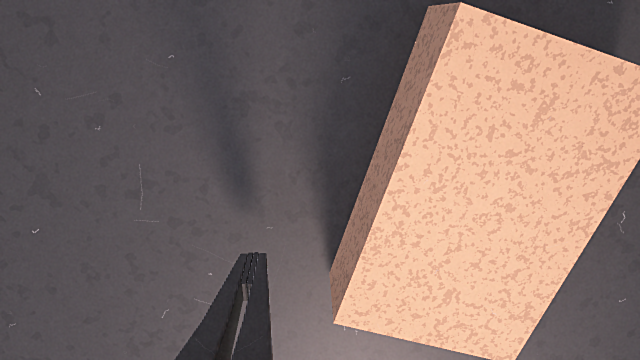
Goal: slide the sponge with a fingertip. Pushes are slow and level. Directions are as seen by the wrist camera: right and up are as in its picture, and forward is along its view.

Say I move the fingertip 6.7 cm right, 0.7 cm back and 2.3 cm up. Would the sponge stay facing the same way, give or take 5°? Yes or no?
No

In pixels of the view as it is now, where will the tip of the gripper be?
(432, 202)

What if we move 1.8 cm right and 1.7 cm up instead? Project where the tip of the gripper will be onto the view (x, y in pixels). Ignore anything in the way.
(301, 217)

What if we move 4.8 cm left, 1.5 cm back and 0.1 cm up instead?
(108, 266)
